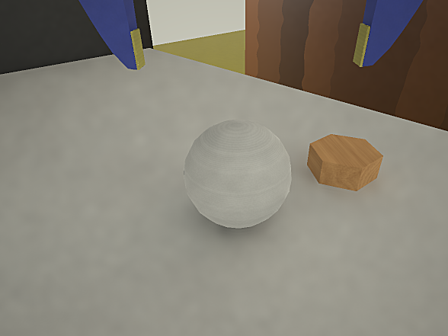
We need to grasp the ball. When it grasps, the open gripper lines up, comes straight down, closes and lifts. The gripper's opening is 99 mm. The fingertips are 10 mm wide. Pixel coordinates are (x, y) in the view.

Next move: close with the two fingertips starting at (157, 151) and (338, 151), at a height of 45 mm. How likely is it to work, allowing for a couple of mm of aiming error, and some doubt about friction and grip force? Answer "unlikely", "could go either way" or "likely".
could go either way
